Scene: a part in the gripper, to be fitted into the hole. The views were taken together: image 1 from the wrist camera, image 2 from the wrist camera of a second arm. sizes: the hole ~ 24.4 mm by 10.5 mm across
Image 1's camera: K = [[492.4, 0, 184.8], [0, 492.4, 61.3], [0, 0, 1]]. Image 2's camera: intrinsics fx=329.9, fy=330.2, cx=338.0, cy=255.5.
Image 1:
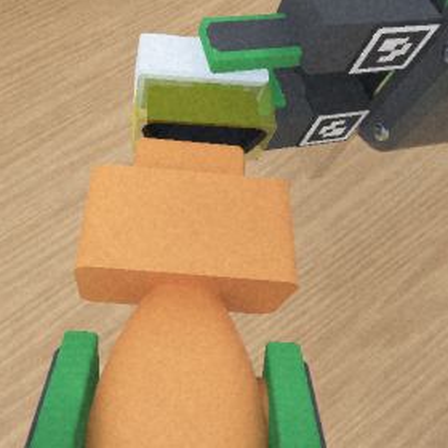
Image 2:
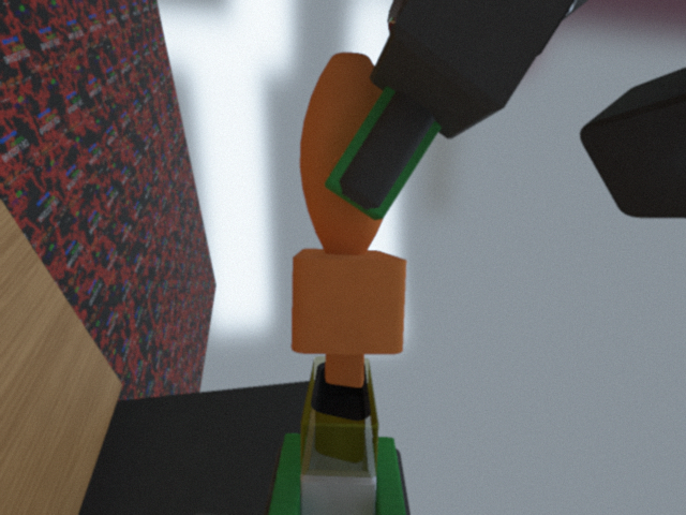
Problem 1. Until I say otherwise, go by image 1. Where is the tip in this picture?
(188, 151)
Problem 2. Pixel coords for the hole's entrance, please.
(202, 140)
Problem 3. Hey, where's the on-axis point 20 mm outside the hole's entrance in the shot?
(207, 234)
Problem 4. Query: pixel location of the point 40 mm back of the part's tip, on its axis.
(178, 377)
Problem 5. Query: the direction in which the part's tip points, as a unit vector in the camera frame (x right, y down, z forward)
[0.05, -0.77, 0.64]
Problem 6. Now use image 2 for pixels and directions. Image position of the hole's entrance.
(340, 384)
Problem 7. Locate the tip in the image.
(341, 367)
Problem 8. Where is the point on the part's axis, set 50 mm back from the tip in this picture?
(347, 156)
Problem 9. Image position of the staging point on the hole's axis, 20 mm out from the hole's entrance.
(343, 301)
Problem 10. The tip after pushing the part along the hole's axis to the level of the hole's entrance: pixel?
(341, 377)
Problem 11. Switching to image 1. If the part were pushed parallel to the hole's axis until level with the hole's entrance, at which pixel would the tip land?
(188, 139)
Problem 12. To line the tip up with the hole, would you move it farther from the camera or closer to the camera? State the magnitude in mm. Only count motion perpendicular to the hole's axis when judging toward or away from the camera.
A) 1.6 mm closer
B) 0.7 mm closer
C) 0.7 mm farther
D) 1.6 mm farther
C
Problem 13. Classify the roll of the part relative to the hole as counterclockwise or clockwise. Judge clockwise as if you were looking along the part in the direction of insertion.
Counterclockwise
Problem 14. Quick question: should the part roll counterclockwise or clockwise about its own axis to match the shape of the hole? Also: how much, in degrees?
Clockwise, 3.6°
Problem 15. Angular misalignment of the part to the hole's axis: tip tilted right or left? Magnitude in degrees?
Right, 4.3°
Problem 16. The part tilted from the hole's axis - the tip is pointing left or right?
Right
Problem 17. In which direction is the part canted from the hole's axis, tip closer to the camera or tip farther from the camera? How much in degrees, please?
Farther, 0.9°
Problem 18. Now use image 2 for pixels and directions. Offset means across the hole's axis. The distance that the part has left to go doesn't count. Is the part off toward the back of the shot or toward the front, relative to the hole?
Toward the back
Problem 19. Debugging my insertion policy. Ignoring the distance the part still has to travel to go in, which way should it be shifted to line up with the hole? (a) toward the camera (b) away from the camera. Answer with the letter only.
a
